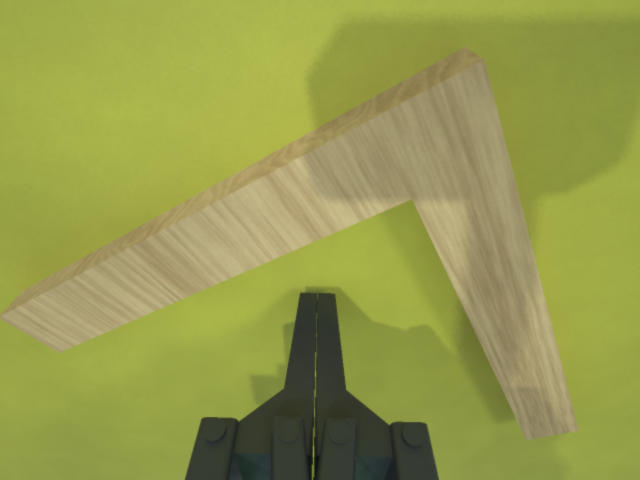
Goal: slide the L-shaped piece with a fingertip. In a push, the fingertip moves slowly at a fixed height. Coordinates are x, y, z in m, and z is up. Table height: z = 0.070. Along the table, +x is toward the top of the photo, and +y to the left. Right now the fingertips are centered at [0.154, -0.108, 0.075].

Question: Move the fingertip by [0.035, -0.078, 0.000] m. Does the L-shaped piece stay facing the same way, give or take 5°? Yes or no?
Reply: Yes

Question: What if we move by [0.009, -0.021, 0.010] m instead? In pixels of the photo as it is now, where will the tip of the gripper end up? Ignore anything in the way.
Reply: [390, 323]

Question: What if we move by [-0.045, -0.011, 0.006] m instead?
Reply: [346, 405]
